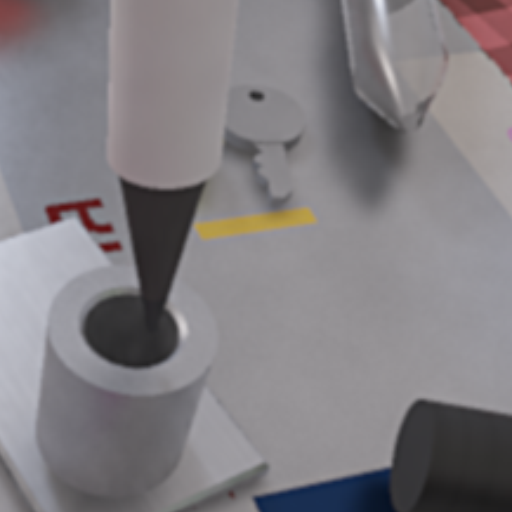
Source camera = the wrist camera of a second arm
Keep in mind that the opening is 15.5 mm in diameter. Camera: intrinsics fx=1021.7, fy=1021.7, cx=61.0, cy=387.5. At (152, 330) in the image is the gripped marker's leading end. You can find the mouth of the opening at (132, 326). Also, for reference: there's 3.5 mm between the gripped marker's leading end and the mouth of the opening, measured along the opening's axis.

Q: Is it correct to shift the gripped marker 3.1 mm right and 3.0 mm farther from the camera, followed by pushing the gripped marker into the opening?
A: Not yet. That move goes the wrong way. Tilt the gripped marker's back end 7° right and 7° closer to the camera, pivoting on its lower end. Move the gripped marker 3.1 mm left and 3.0 mm farther from the camera. Then push it straight in.
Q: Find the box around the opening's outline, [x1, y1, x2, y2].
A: [84, 290, 181, 365]
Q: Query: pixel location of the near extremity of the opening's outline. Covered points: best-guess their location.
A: (124, 363)
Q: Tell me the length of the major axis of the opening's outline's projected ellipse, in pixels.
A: 99 px
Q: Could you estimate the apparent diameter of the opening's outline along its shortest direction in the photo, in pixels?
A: 73 px
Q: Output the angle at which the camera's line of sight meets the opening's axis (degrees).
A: 42°
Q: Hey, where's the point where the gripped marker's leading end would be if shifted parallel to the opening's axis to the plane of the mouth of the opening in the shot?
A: (148, 345)
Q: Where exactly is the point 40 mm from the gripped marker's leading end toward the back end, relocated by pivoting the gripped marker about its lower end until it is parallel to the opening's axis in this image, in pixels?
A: (204, 116)
